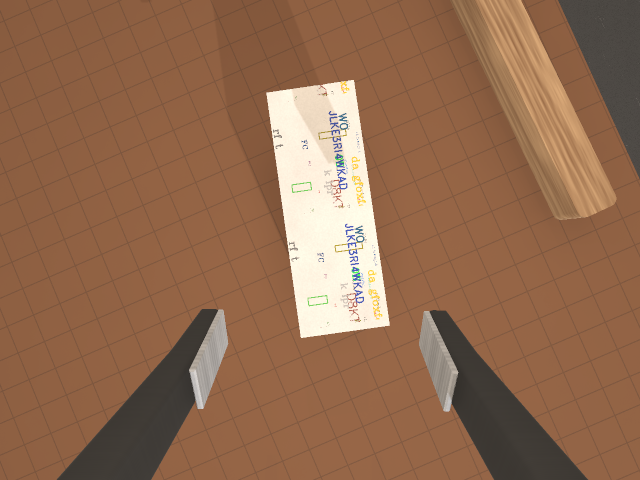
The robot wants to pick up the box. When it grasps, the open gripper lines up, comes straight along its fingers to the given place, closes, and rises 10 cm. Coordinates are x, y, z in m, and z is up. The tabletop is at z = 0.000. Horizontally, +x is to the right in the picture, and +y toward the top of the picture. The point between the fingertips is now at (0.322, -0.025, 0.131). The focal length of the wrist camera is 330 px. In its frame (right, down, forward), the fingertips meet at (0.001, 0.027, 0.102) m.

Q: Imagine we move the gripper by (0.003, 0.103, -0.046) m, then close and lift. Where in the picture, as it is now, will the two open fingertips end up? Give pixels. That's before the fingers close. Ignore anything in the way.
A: (263, 74) and (395, 73)

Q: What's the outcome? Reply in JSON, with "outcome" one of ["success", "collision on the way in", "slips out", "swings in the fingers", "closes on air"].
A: {"outcome": "slips out"}
